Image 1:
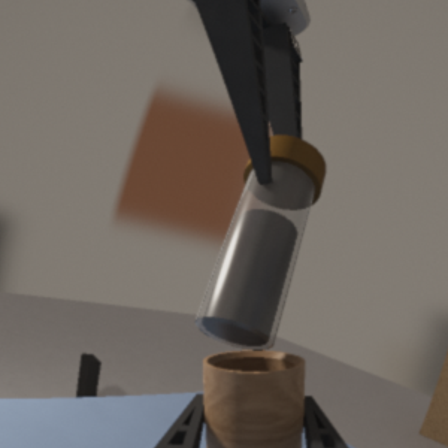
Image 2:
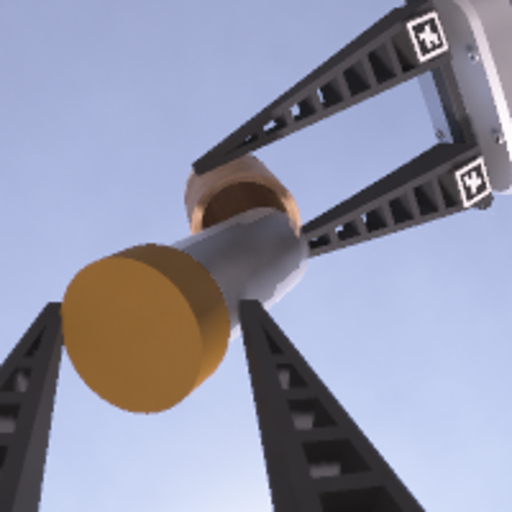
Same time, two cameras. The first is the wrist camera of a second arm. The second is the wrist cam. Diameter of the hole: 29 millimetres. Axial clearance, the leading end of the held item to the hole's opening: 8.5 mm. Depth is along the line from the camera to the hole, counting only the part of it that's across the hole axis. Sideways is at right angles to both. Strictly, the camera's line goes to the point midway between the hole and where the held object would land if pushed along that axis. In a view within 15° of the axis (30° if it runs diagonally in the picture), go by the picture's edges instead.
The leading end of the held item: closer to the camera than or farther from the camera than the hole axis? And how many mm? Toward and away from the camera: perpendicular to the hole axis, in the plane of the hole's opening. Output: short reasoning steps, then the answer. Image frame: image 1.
Image 1: leading end at (233, 337), hole at (254, 360)
Image 2: leading end at (266, 251), hole at (246, 227)
Let g be the gap along the axis, d the offset away from image 1's camera, and s the offset to the right in image 1
s ≈ -7.1 mm
In image 1 it looks 7.7 mm out along the axis: 0.98 g + 0.22 d + 0.01 s = 7.7
In image 2 it looks 2.3 mm across the axis (right is positive): -1.0 d + 0.05 s = 2.3
Solving: g = 8.5 mm, d = -2.7 mm
Answer: Closer, 2.7 mm

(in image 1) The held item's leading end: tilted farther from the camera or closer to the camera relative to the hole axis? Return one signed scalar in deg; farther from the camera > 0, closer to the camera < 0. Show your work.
If it were straight, the held item would be seen about 81° from end-on
It's seen about 106° from end-on
Its rear end leans 106 - 81 = 25° farther from the camera, so its leading end points closer to the camera
Answer: -25

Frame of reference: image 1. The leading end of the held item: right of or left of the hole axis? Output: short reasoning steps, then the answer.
Leading end at (233, 337), hole at (254, 360)
Gap along the axis ≈ 8.5 mm
Pushed straight in, it lands at (233, 361)
Its miss has a component of 20.6 px left
Scale that way ≈ 2.91 px/mm
Offset = 20.6 / 2.91 = 7.1 mm
Answer: Left

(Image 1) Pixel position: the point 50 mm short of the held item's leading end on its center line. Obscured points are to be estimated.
(270, 218)

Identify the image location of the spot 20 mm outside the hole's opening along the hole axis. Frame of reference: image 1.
(254, 302)

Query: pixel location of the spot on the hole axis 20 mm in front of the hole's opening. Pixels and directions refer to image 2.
(256, 246)

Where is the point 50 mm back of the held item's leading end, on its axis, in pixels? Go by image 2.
(196, 295)

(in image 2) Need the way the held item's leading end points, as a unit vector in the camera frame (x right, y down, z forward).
[0.49, -0.12, 0.86]

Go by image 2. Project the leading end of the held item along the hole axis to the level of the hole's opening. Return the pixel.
(262, 242)
